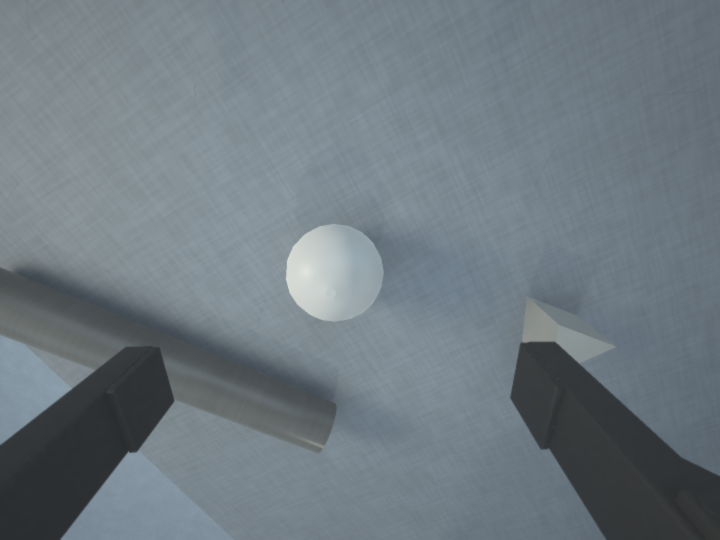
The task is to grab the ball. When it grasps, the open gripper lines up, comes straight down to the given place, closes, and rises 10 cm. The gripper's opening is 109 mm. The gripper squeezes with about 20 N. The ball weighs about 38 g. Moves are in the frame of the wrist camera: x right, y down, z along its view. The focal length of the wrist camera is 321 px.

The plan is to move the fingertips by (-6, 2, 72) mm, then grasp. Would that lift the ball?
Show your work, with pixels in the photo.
Open fingertips: (236, 334) and (438, 332)
Their height above the table: 30 mm
Way in: clear.
The fingers overlap it by 5 mm from their tips.
They meet a corner or a slope.
That's too steep for friction to hold.
Answer: No
